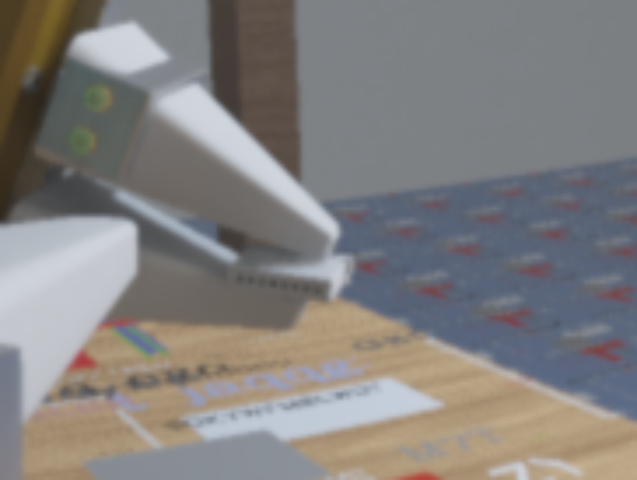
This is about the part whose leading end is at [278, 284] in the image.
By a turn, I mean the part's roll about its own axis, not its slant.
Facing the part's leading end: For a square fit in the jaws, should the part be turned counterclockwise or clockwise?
Clockwise

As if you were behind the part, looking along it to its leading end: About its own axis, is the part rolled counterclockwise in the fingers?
No
